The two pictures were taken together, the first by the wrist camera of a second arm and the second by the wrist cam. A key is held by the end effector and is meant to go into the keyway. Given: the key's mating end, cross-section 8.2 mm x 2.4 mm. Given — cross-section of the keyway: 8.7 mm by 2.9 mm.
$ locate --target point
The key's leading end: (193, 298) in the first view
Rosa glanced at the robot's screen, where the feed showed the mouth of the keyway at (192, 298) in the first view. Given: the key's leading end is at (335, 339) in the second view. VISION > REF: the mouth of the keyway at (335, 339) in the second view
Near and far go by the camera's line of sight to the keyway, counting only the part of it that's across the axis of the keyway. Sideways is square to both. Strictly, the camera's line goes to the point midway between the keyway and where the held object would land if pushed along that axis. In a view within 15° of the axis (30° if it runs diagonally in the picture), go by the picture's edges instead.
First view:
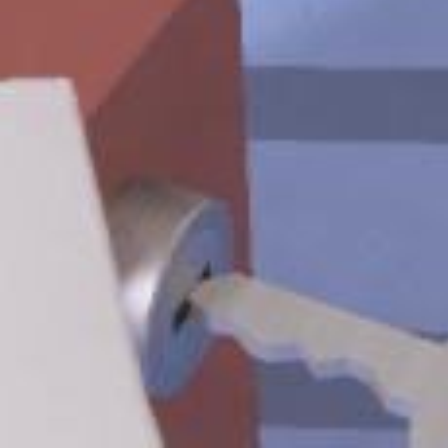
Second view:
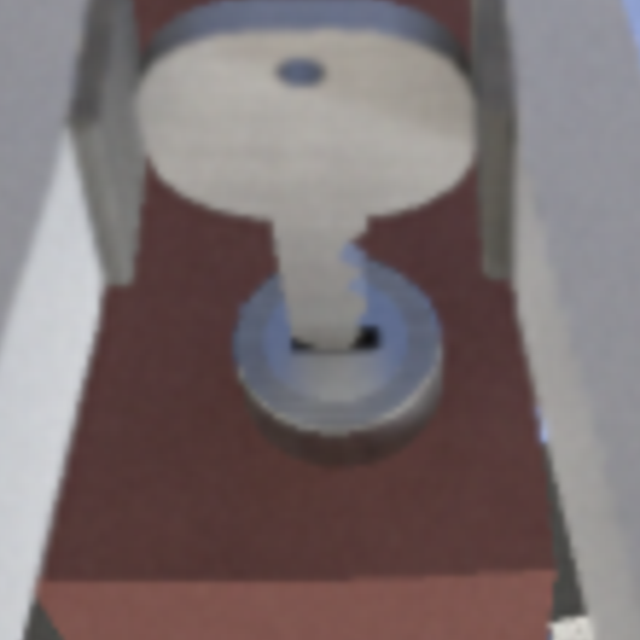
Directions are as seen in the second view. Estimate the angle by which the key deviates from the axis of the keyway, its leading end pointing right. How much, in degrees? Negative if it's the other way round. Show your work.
Leading end at (335, 339)
50 mm back along its center line: (298, 36)
If it were straight, that would be at (294, 39)
The difference has a component of 4.0 px right
At about 13.06 px/mm, that's 4.0 / 13.06 = 0.3 mm
Its rear end leans asin(0.3 / 50) = 0° that way
Final answer: 0
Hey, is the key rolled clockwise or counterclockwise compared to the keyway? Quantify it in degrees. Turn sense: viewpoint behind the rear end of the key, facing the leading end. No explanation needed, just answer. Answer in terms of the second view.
clockwise, 1°
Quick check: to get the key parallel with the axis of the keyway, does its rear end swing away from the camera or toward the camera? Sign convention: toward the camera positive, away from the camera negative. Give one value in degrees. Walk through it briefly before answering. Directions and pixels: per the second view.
Leading end at (335, 339)
50 mm back along its center line: (298, 36)
If it were straight, that would be at (294, 39)
The difference has a component of 2.2 px away from the camera
At about 10.24 px/mm, that's 2.2 / 10.24 = 0.2 mm
Its rear end leans asin(0.2 / 50) = 0° that way
Final answer: 0
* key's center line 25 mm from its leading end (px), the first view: (419, 379)
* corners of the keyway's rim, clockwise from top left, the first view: (210, 260), (211, 280), (173, 337), (172, 316)
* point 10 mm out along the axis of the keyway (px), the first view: (280, 329)
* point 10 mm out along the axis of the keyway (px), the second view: (328, 291)
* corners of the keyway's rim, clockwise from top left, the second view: (291, 328), (379, 325), (380, 350), (291, 353)
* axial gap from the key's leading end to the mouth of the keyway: 0.2 mm
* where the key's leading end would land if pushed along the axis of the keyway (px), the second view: (335, 340)
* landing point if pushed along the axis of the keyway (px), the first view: (192, 297)
